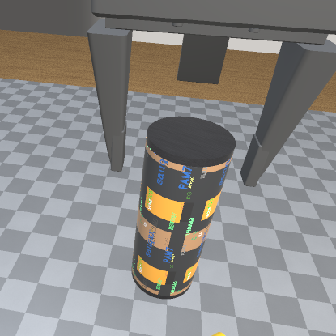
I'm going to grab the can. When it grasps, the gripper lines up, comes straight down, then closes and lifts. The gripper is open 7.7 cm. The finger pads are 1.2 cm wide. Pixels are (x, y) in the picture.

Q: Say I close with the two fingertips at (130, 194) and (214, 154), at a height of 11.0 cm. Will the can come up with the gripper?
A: Yes.
